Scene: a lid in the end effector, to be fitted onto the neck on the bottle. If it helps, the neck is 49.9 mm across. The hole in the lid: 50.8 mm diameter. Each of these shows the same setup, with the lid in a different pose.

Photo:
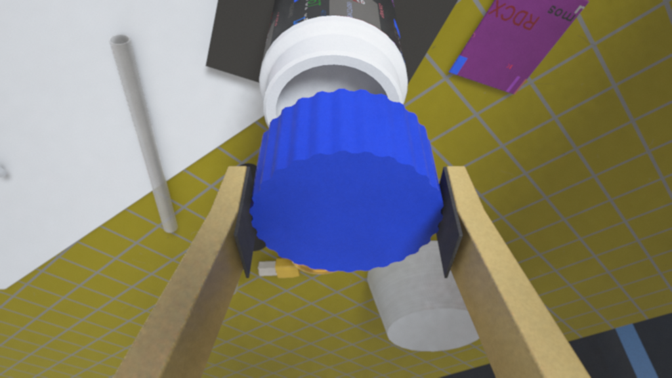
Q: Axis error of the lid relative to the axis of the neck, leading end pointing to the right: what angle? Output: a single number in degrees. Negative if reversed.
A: 0.0
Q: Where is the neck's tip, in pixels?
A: (333, 114)
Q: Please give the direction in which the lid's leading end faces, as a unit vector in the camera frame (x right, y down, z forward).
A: [0.00, -0.74, 0.67]

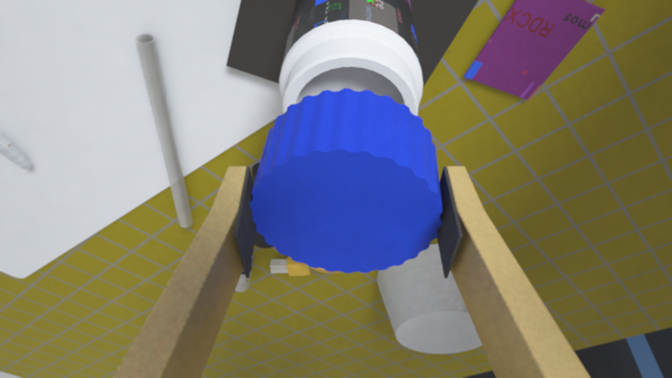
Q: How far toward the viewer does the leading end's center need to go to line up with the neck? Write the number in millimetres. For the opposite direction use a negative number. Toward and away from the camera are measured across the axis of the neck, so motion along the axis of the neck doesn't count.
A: -3.1
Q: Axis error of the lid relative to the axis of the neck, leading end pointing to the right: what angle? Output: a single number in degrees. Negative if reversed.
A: 2.3
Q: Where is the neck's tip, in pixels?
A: (349, 115)
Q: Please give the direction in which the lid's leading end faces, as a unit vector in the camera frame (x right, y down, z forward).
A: [0.08, -0.73, 0.68]

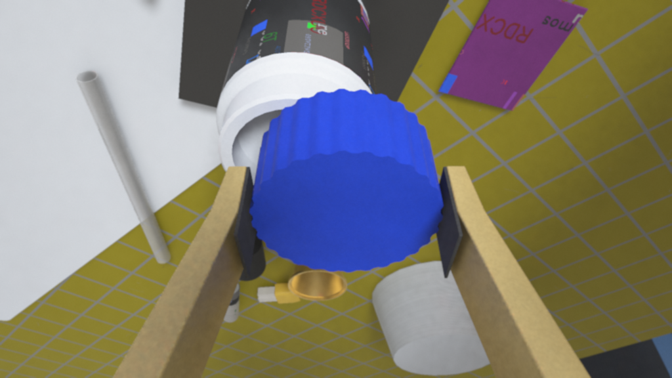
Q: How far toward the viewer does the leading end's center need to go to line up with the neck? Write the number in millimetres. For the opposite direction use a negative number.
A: -1.1
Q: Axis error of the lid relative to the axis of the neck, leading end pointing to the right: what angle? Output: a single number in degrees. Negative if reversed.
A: 0.0
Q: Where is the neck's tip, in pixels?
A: (296, 159)
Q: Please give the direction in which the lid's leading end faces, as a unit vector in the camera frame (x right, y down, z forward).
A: [0.00, -0.74, 0.67]

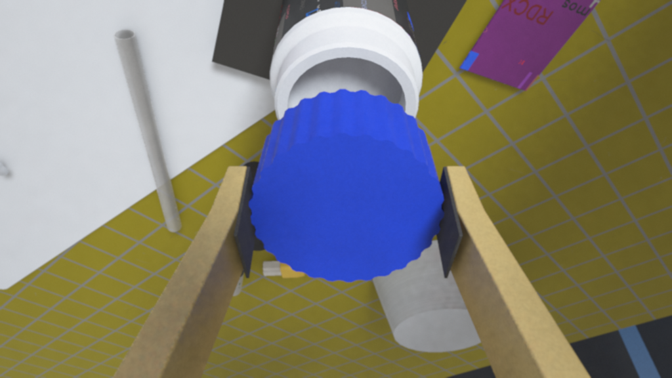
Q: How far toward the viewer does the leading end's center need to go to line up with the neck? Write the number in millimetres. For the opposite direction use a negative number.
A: 6.7
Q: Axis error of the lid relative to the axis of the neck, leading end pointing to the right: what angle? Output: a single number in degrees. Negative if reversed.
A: 0.6
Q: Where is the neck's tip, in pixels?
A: (346, 109)
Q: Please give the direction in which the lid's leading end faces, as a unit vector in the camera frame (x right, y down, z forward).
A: [0.02, -0.61, 0.79]

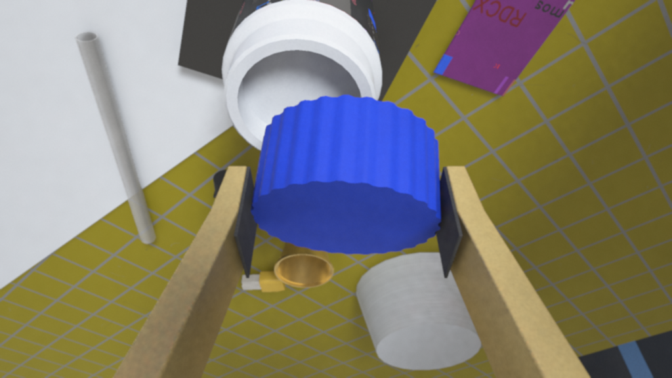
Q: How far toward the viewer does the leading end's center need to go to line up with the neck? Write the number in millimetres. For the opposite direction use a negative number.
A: 5.1
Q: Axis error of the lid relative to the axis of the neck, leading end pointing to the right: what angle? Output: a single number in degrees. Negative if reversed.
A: 3.5
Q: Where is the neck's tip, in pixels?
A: (300, 107)
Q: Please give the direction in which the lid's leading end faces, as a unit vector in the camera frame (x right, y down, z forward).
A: [0.07, -0.89, 0.45]

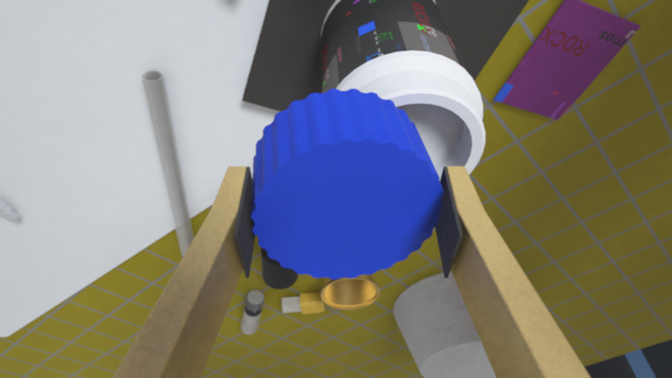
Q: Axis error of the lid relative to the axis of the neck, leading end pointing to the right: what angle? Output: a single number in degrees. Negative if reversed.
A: -5.0
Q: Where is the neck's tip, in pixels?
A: (409, 155)
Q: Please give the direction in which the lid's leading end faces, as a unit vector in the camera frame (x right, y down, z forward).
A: [-0.12, -0.65, 0.75]

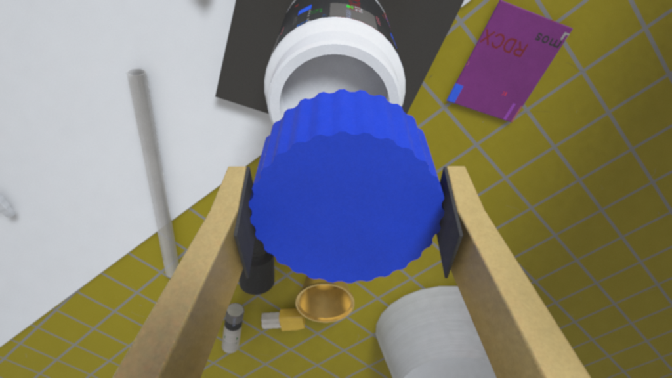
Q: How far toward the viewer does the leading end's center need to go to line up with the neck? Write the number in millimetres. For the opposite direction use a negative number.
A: 6.7
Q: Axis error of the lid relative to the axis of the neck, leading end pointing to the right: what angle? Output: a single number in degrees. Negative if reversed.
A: 0.1
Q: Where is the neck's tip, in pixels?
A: (334, 108)
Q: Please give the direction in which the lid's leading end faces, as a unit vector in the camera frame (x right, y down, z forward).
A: [0.01, -0.59, 0.81]

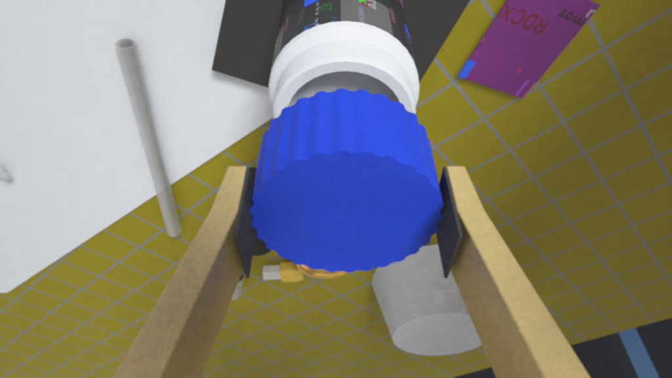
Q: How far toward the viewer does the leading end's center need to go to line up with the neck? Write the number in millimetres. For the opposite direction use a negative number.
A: 0.0
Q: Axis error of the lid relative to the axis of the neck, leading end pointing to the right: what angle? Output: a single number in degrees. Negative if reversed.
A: 0.0
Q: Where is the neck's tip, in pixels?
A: (344, 121)
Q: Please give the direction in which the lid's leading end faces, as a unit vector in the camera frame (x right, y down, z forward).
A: [0.00, -0.74, 0.67]
